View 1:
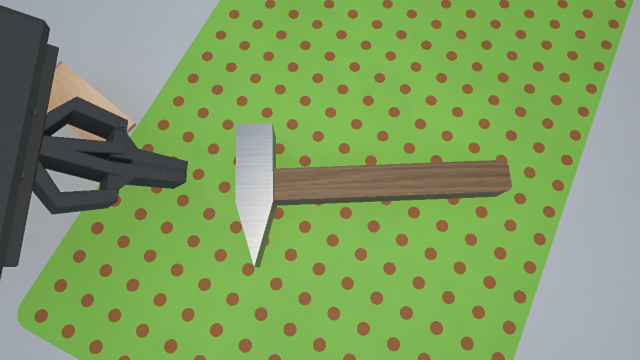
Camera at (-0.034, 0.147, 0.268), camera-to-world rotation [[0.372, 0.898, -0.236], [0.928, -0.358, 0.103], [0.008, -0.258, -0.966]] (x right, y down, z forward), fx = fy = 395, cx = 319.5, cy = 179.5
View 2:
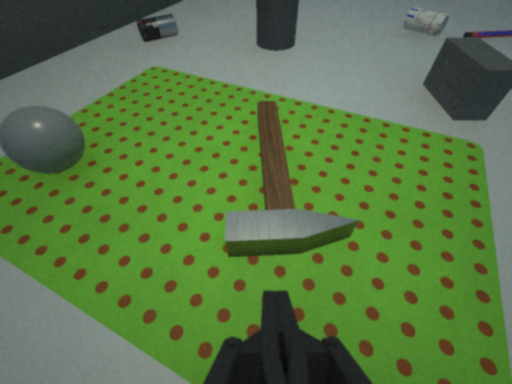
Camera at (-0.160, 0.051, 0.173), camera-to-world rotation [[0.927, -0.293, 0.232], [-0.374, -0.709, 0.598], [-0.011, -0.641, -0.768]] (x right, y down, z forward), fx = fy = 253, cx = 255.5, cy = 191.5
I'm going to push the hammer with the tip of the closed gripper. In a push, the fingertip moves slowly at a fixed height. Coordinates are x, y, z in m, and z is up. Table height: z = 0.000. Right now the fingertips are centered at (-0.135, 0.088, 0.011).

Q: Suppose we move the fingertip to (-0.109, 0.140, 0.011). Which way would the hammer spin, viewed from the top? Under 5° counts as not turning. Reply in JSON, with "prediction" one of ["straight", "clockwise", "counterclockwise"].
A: {"prediction": "straight"}

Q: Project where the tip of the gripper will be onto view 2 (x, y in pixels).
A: (277, 225)

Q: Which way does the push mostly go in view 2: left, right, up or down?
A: up

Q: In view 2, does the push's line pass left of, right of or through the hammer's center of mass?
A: Through it
